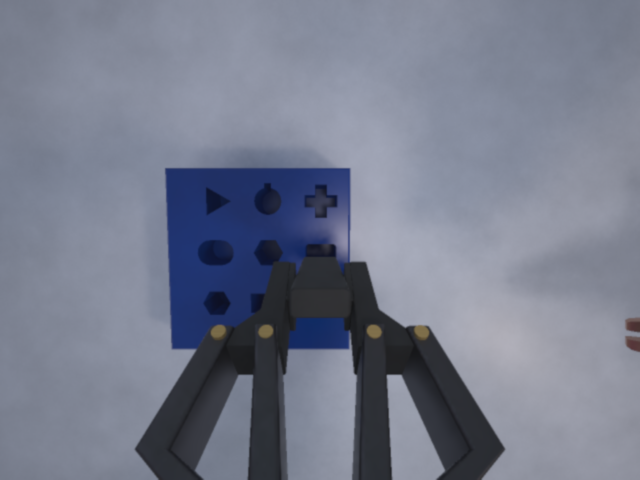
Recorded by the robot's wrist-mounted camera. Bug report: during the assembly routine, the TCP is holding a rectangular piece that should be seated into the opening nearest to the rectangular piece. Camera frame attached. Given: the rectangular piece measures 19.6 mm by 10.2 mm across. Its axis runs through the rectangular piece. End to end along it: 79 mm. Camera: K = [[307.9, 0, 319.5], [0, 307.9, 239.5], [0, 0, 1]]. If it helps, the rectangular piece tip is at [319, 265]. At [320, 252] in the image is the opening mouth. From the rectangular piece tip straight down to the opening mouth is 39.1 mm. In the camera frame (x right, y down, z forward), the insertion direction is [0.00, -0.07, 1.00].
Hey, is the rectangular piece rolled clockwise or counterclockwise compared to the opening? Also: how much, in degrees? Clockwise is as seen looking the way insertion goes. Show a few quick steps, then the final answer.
Across its tip, its midline runs from [304, 265] to [335, 265]
Matched to the opening, that would run from [304, 265] to [335, 265]
So it's rolled about 0°
Final answer: 0 degrees
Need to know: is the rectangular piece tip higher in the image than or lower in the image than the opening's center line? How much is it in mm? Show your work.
Tip at [319, 265], opening at [320, 252]
Gap along the axis ≈ 39.1 mm
Pushed straight in, it lands at [319, 256]
Its miss has a component of 4.0 px toward the bottom of the picture
Scale that way ≈ 1.41 px/mm
Offset = 4.0 / 1.41 = 2.8 mm
Final answer: 2.8 mm lower
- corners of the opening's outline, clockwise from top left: [305, 243], [336, 243], [336, 261], [305, 261]
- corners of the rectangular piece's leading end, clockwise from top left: [304, 257], [335, 257], [335, 273], [304, 273]
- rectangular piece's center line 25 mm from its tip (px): [319, 273]
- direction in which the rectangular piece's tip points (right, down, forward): [0.00, -0.07, 1.00]
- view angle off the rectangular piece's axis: 9 degrees
